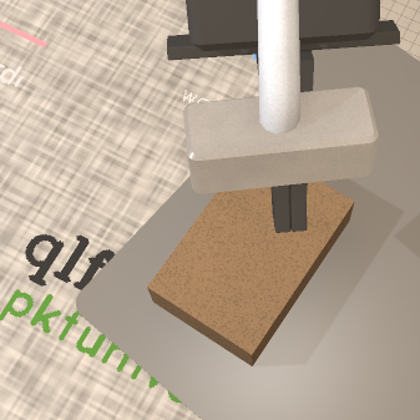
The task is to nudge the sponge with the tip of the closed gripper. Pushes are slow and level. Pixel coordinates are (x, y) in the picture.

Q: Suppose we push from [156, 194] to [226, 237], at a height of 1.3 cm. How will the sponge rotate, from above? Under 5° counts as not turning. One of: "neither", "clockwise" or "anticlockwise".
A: neither
